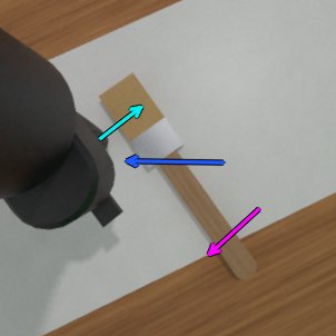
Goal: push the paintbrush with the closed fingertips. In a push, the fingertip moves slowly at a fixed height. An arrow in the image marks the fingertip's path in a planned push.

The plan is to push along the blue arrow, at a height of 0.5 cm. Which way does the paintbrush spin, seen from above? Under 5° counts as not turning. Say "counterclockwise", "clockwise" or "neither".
neither

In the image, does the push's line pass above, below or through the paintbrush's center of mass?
Through it

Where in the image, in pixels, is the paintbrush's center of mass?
(172, 163)

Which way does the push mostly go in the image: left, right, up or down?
left
